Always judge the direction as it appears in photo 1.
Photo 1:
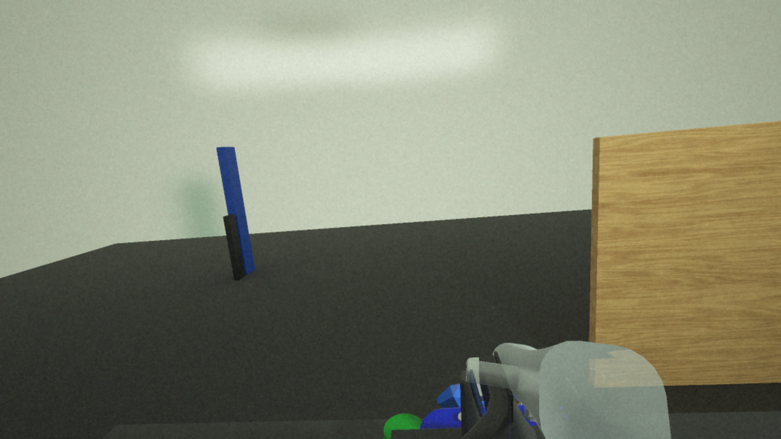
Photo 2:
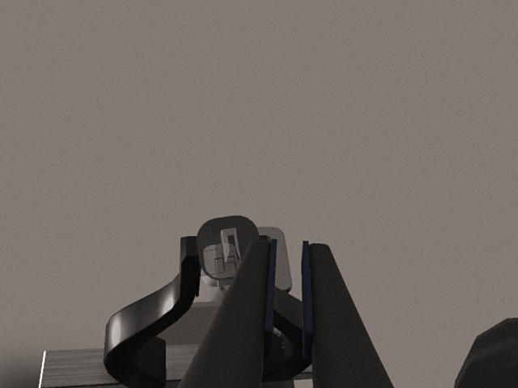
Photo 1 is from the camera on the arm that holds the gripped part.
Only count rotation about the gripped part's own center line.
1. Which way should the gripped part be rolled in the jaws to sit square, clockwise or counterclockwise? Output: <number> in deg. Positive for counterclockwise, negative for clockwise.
7
